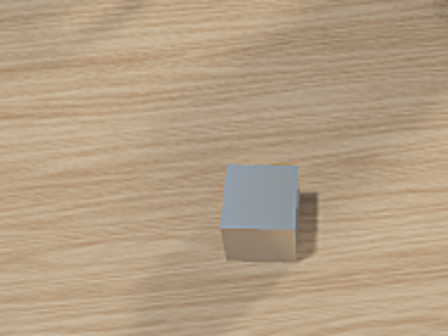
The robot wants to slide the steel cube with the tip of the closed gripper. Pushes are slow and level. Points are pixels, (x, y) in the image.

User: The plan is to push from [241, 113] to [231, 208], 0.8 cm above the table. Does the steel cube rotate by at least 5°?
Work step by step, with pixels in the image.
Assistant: In the image, it goes mostly down.
The center of mass is at [262, 213]. Projected to the push's height, it's at [263, 220].
The push's line passes left of the center of mass.
Pushing down, left of the center of mass, turns it counterclockwise.
Answer: Yes.
